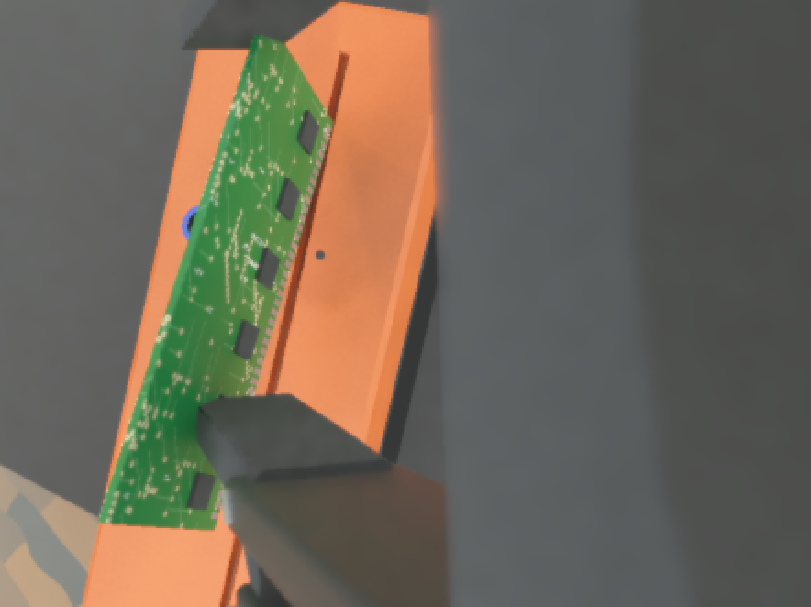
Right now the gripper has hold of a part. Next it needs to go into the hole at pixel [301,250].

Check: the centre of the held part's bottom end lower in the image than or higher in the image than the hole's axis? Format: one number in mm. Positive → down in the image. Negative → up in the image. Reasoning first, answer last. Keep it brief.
Leading end at [273, 316], hole at [301, 250]
Gap along the axis ≈ 14.3 mm
Pushed straight in, it lands at [291, 309]
Its miss has a component of 59.0 px down in the image
Scale that way ≈ 4.69 px/mm
Offset = 59.0 / 4.69 = 12.6 mm
Answer: +12.6

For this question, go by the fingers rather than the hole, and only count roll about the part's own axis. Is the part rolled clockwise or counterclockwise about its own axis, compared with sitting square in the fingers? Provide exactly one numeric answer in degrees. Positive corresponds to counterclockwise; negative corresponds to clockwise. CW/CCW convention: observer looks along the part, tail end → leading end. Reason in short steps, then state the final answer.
Across its leading end, its midline runs from [213, 519] to [327, 131]
Square in the fingers, that would run from [260, 528] to [285, 129]
So it's rolled about 13° clockwise
Answer: -13

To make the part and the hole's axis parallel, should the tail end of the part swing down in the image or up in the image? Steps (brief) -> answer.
Leading end at [273, 316]
30 mm back along its center line: [222, 277]
If it were straight, that would be at [226, 334]
The difference has a component of 55.1 px up in the image
At about 5.84 px/mm, that's 55.1 / 5.84 = 9.4 mm
Its tail end leans asin(9.4 / 30) = 18° that way, so its leading end points down in the image
Answer: Down

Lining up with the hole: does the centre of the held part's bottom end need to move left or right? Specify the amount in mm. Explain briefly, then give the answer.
Leading end at [273, 316], hole at [301, 250]
Gap along the axis ≈ 14.3 mm
Pushed straight in, it lands at [291, 309]
Its miss has a component of 10.6 px left
Scale that way ≈ 4.56 px/mm
Offset = 10.6 / 4.56 = 2.3 mm
Answer: 2.3 mm right

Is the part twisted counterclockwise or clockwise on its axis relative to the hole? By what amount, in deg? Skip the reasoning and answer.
1 degree counterclockwise

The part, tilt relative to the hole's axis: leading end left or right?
Right

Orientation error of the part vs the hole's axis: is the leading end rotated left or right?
Right

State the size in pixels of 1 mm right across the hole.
4.6

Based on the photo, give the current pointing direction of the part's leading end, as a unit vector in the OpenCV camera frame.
[0.32, 0.32, 0.89]

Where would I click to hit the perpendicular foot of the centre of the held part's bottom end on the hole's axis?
[284, 253]
